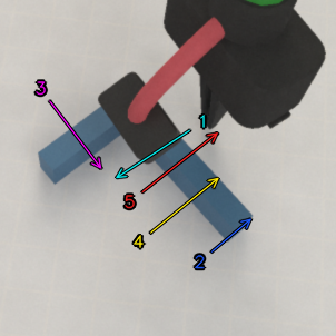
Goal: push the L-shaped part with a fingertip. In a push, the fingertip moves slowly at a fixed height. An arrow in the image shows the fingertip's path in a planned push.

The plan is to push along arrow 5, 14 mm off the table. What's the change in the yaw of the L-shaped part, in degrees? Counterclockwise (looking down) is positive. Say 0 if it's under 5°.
27
